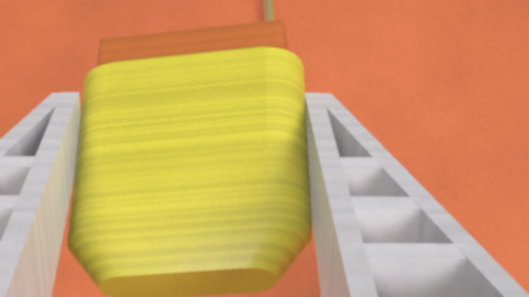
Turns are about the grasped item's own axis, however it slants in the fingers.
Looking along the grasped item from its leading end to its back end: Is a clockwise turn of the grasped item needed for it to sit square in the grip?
no
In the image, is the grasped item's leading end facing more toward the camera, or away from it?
away
